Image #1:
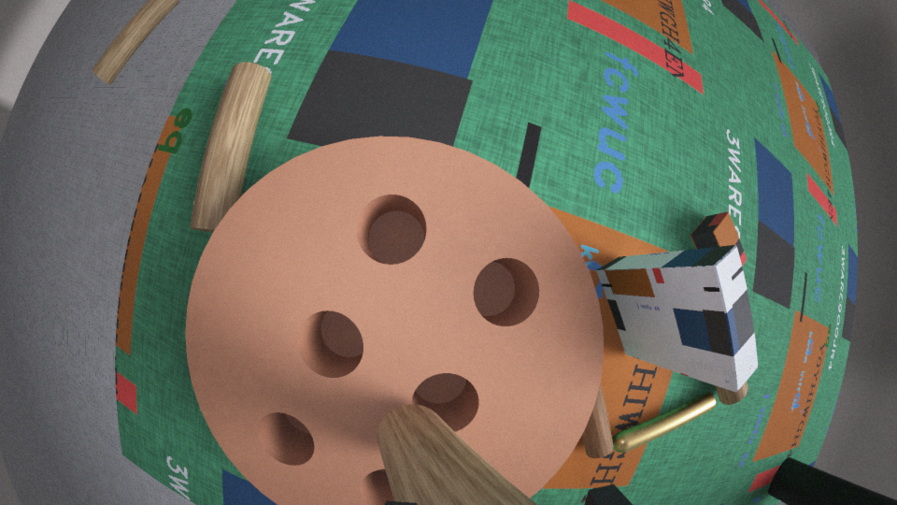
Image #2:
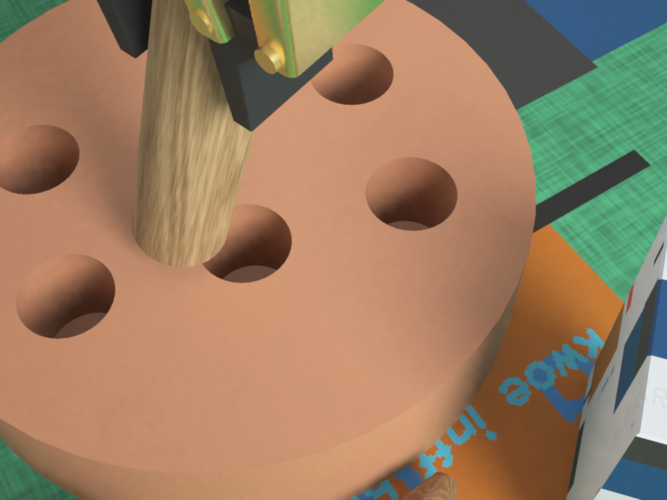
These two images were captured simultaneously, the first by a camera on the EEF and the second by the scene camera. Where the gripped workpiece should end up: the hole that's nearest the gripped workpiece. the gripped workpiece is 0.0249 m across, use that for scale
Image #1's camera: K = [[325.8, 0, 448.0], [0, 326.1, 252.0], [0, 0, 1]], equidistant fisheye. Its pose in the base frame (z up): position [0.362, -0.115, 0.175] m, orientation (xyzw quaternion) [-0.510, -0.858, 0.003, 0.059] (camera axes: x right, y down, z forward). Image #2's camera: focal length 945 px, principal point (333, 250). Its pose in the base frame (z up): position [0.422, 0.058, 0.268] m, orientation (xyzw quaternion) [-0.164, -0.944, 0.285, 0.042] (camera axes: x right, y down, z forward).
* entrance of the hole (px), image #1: (445, 404)
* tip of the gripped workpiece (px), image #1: (411, 436)
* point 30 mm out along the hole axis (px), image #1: (454, 443)
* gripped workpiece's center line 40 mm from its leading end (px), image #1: (442, 486)
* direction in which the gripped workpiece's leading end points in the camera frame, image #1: [-0.30, 0.20, 0.93]
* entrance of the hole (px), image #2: (244, 242)
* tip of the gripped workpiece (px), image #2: (179, 225)
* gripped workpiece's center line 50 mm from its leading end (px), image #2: (201, 103)
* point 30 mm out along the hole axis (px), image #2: (232, 172)
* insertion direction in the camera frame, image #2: [0.01, 0.55, 0.83]
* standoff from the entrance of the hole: 6.3 mm
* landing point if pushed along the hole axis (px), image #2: (183, 239)
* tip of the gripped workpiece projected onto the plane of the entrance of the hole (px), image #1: (411, 428)
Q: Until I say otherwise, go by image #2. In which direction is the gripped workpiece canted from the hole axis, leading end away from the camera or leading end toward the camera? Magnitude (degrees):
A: away, 5 degrees
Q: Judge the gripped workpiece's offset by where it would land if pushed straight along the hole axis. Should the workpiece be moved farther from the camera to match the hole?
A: No
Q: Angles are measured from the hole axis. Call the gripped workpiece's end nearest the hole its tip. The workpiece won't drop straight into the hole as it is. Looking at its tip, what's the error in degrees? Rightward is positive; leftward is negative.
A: -13°
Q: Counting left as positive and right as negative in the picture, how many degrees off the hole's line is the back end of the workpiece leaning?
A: -13°
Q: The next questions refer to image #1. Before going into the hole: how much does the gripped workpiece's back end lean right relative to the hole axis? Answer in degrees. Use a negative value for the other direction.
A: 12
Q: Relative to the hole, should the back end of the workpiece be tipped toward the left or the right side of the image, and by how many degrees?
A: Toward the left side, 12 degrees
